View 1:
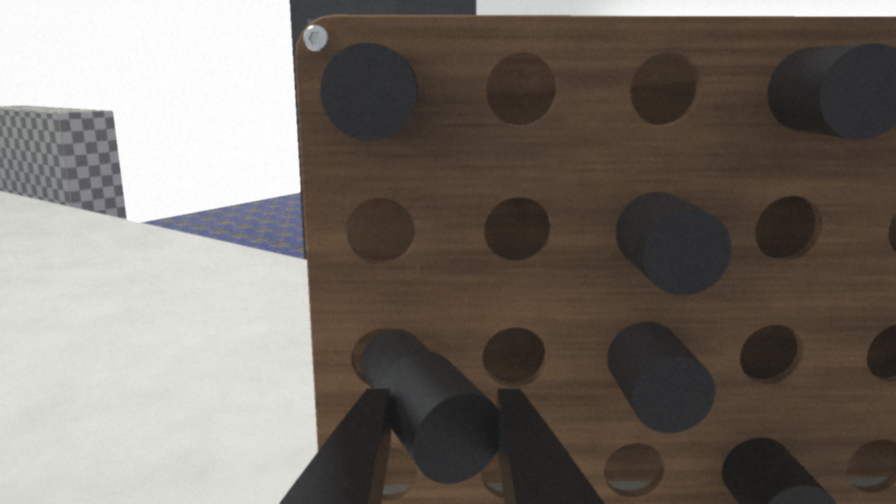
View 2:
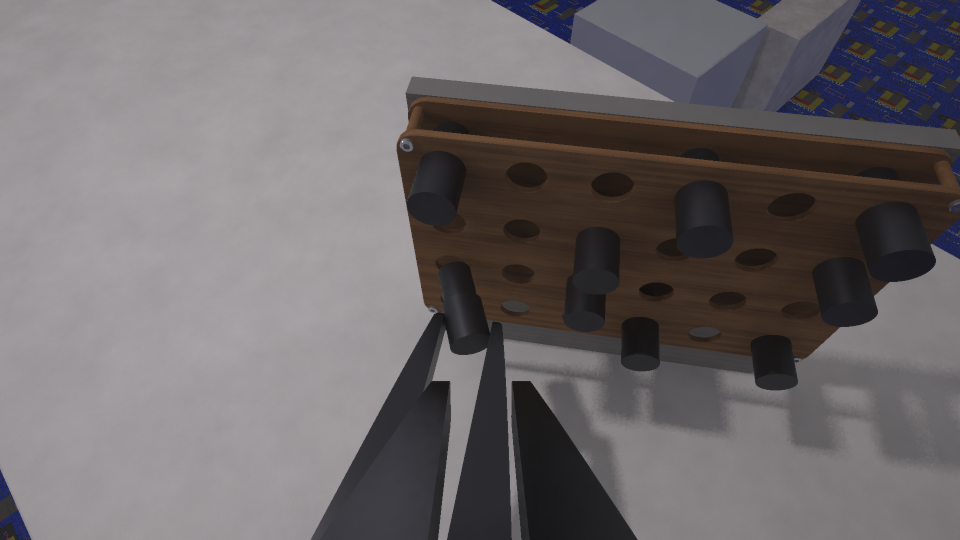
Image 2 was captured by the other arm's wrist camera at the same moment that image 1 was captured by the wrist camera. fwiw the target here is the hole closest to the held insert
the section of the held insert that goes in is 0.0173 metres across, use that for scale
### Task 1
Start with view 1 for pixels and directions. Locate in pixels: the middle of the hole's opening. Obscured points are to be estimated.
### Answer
[384, 359]

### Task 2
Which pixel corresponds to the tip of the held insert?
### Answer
[391, 358]

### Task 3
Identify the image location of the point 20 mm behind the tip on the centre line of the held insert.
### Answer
[417, 390]

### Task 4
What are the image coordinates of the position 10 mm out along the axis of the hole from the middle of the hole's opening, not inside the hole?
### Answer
[381, 375]

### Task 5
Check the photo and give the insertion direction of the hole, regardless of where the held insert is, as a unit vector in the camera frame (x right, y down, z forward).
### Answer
[-0.03, -0.26, 0.97]

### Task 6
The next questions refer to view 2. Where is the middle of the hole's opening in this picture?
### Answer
[451, 265]

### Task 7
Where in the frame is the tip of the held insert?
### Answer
[453, 271]

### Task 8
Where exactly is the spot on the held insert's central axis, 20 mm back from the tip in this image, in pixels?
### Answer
[461, 302]

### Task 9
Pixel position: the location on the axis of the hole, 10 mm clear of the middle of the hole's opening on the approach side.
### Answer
[448, 280]

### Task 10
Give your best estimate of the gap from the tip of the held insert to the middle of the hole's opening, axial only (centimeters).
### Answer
0.5

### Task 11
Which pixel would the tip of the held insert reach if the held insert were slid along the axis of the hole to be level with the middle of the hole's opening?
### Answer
[455, 263]

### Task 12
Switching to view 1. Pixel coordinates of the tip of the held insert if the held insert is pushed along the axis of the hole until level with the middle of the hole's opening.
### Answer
[392, 351]

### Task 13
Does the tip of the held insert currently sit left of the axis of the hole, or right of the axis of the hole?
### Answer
right

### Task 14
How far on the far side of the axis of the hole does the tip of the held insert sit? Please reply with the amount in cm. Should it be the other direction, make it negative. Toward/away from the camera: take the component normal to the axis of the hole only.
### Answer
-0.3

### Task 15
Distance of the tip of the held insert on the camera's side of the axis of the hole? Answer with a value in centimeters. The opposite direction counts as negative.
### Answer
+0.3

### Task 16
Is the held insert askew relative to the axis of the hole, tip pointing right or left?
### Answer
left

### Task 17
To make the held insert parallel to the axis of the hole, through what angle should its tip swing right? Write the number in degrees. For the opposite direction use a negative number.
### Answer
+21

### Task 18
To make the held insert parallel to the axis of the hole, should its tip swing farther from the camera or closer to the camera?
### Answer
closer

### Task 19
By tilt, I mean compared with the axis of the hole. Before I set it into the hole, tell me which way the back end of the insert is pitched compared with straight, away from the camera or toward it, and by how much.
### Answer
Toward the camera by 4°

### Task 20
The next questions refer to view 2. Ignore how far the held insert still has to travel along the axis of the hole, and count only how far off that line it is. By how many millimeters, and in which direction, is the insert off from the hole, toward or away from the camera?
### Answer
3 mm toward the camera

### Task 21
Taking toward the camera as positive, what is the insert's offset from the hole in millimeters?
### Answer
3 mm
